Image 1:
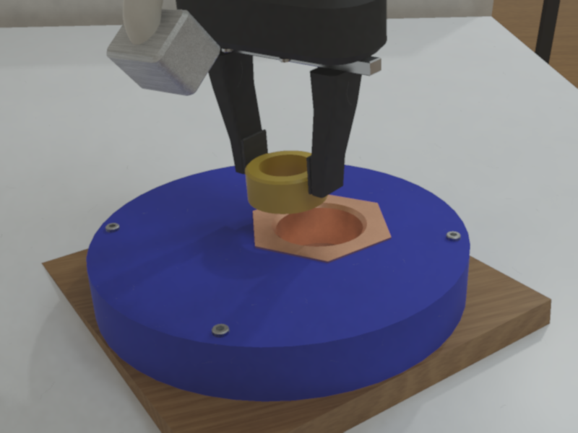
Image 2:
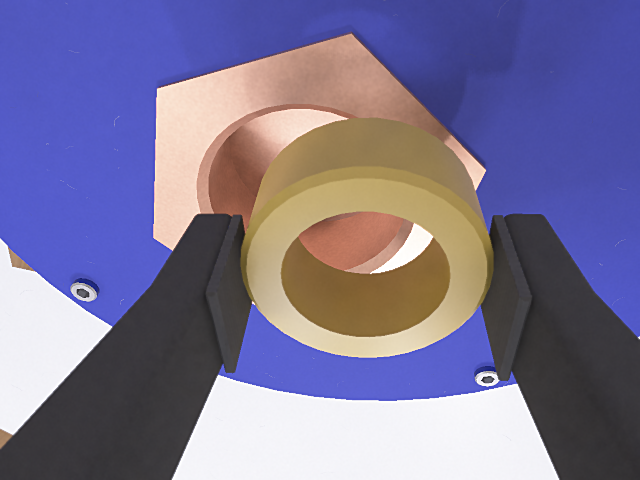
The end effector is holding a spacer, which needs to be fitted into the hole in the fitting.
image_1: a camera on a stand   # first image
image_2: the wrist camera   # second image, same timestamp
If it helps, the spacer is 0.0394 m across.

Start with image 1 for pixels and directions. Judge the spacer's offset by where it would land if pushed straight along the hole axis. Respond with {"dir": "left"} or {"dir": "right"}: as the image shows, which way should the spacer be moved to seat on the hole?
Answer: {"dir": "right"}
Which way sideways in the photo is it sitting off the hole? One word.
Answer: left
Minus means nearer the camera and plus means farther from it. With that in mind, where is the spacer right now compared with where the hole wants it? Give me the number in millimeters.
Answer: +2.0 mm
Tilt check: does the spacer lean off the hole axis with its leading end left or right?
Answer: right
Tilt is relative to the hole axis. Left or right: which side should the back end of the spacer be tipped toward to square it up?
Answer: Right
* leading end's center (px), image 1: [287, 195]
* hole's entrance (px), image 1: [319, 223]
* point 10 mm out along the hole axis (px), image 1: [318, 205]
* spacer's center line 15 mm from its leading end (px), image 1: [285, 167]
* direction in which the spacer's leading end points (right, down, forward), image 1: [0.06, 0.89, 0.46]
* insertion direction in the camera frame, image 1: [0.03, 0.89, 0.45]
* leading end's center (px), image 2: [364, 219]
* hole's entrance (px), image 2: [305, 207]
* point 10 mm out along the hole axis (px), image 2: [300, 236]
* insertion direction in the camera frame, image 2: [0.08, -0.64, 0.77]
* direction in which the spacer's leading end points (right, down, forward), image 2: [0.07, -0.62, 0.78]
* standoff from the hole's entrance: 14.8 mm
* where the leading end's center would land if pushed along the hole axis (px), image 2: [366, 174]
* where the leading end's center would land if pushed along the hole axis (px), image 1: [289, 222]
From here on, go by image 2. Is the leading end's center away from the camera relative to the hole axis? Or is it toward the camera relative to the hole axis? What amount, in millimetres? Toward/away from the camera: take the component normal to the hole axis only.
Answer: toward, 9.7 mm
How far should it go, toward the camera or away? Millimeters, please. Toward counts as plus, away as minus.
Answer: -9.7 mm
